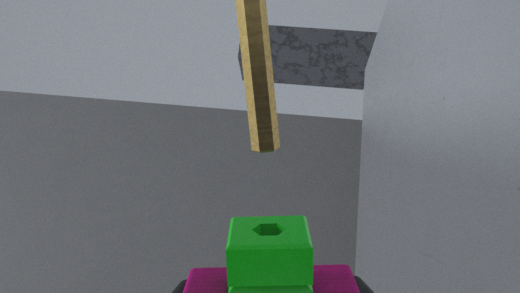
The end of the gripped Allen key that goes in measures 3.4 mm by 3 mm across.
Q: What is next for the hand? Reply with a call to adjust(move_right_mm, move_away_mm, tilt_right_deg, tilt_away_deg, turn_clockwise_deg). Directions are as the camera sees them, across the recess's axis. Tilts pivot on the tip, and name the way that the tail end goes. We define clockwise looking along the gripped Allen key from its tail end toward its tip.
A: adjust(0.1, 0.3, 4, -2, 5)
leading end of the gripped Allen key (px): [266, 150]
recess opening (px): [268, 229]
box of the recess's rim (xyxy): [252, 223, 284, 235]
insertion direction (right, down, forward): [0.03, 0.97, 0.24]
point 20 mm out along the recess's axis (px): [264, 67]
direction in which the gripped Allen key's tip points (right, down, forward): [0.10, 0.97, 0.20]
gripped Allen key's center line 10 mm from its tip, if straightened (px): [263, 65]
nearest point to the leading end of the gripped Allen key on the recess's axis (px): [266, 149]
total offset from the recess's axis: 0.3 mm
